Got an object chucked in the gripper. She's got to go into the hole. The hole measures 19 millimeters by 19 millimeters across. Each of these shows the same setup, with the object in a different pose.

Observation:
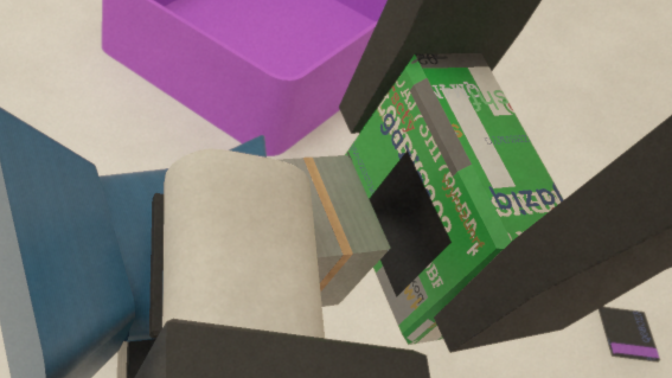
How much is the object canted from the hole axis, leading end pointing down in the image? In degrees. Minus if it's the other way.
0
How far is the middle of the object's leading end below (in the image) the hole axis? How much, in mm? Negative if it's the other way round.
0
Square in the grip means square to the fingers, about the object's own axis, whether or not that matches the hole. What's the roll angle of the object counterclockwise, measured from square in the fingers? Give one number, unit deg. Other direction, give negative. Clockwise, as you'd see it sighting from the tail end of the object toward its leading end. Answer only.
0
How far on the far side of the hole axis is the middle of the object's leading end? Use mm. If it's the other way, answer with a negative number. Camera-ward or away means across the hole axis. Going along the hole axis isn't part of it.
0
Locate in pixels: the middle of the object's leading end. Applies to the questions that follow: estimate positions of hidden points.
[346, 231]

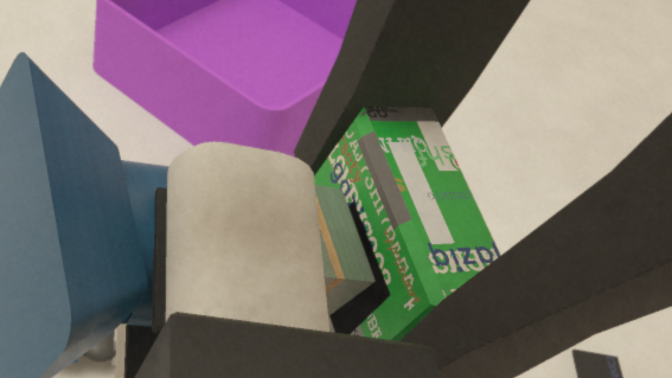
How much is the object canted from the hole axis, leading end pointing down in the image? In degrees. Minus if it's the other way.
8
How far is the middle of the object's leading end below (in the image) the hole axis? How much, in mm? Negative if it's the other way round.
-2
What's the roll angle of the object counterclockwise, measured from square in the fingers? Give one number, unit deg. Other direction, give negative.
0
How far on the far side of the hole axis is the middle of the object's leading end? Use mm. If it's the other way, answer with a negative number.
1
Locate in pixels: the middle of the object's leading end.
[326, 262]

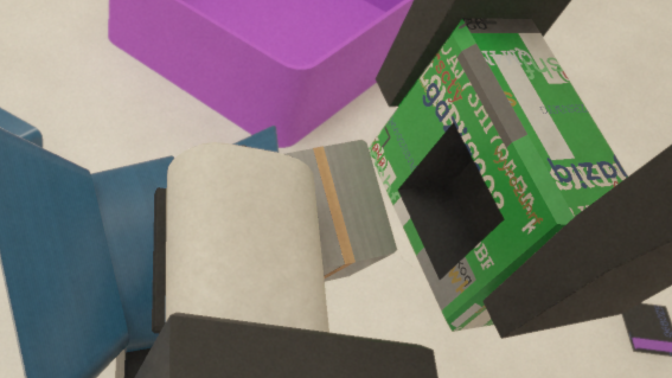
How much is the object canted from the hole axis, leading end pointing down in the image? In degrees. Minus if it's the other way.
-6
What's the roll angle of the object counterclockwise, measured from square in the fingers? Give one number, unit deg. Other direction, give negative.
-17
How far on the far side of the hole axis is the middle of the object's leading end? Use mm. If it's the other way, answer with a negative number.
6
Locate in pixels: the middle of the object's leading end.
[360, 210]

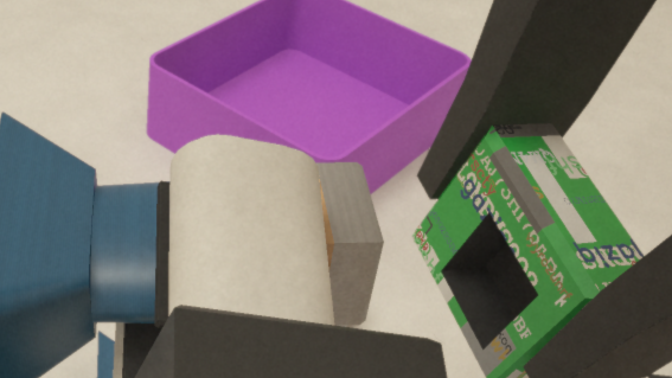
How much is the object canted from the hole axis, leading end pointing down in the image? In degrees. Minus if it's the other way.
4
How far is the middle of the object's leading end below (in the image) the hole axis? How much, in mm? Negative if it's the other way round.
-9
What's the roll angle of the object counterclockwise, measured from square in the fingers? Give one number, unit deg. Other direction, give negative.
13
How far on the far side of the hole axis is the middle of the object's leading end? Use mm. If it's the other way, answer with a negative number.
-12
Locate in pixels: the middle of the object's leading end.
[363, 243]

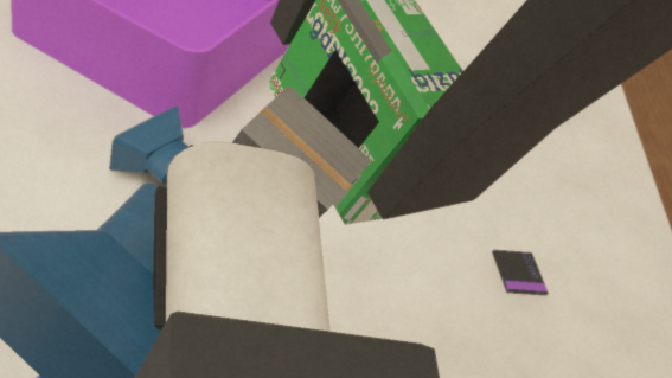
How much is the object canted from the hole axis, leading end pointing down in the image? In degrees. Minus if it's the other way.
-28
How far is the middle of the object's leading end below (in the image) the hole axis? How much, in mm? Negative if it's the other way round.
6
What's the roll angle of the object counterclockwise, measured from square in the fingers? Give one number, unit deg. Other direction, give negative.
-7
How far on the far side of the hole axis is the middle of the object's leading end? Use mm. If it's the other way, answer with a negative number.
-16
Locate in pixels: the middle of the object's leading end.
[306, 150]

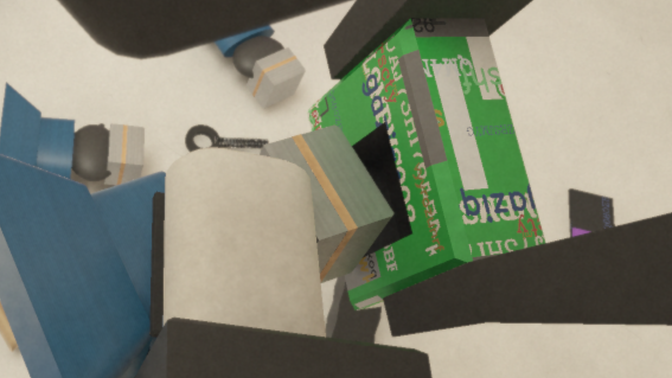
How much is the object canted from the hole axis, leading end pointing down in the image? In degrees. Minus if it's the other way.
-11
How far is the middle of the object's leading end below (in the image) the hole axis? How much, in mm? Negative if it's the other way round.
0
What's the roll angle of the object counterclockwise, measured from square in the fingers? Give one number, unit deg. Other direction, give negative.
0
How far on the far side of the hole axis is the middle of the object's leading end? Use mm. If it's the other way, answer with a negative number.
2
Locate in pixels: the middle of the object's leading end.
[347, 199]

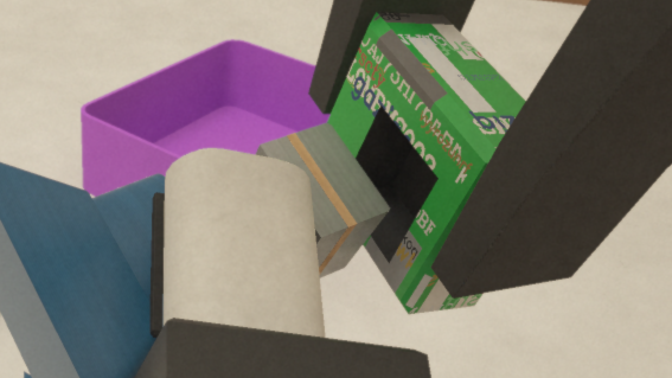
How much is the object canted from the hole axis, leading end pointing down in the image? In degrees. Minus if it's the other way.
-14
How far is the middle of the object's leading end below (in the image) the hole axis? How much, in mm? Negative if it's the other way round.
2
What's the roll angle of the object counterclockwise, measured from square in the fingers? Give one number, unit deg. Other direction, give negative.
0
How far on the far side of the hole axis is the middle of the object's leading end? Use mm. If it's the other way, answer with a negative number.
6
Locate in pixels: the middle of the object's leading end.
[340, 196]
